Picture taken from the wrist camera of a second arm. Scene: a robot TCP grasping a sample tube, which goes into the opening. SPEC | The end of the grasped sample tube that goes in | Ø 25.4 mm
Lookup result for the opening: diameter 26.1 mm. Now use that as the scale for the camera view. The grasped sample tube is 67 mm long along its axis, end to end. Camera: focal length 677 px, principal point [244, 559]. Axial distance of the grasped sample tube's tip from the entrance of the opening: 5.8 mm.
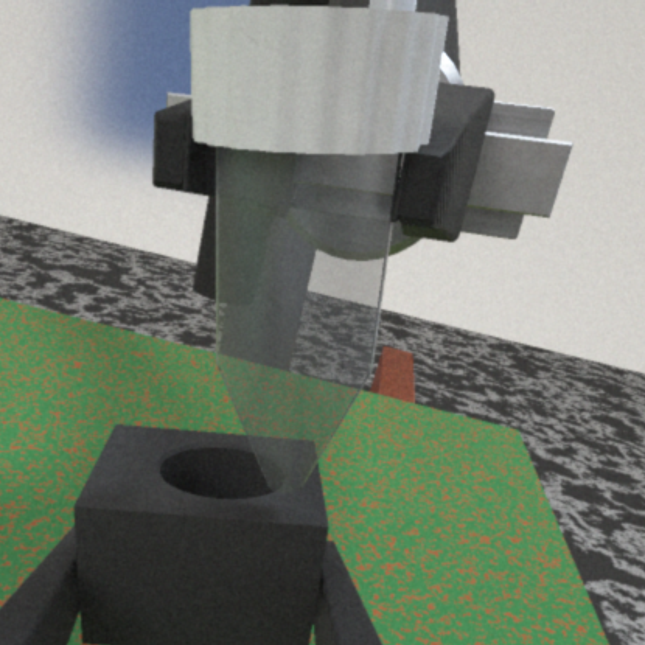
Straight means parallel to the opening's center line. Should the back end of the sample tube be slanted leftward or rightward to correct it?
It should be slanted rightward.
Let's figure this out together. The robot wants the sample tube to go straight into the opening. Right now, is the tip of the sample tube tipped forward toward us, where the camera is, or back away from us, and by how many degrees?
Back away from us, 4 degrees.
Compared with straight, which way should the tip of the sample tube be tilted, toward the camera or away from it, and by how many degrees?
Toward the camera, 4°
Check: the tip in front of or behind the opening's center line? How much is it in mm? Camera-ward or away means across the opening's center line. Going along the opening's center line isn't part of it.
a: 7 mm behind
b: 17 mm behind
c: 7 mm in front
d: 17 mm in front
d
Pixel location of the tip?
[285, 484]
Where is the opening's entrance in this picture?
[222, 468]
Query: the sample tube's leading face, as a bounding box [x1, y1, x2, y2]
[268, 476, 302, 493]
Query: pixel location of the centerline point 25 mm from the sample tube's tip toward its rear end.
[294, 349]
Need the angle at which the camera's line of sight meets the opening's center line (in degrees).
65
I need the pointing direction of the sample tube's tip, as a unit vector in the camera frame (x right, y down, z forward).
[-0.02, 0.81, 0.59]
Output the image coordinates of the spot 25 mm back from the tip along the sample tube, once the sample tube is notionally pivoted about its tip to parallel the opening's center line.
[302, 346]
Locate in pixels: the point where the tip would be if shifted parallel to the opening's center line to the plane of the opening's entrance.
[281, 512]
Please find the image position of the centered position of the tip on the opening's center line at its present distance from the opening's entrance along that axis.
[224, 442]
